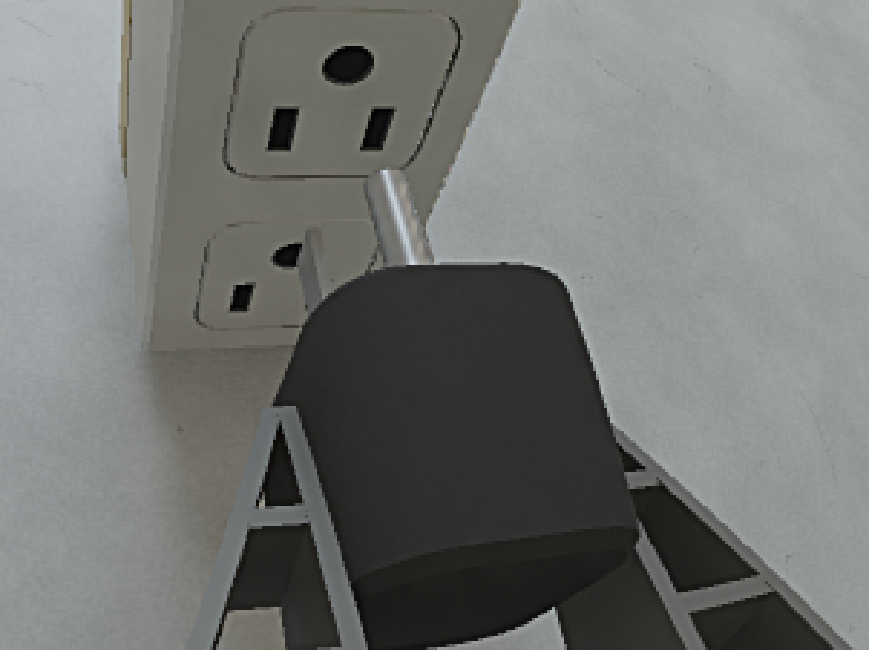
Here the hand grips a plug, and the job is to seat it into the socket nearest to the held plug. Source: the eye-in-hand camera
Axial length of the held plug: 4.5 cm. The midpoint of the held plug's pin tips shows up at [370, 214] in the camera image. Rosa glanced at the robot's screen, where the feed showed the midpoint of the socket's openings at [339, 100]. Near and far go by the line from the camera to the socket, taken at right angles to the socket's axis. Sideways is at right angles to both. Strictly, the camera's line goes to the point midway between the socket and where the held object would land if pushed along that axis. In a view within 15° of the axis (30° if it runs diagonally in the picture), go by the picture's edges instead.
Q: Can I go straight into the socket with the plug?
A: Yes. It's lined up and straight, so push it straight in.
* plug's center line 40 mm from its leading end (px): [450, 565]
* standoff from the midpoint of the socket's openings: 0.0176 m
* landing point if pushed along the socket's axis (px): [336, 101]
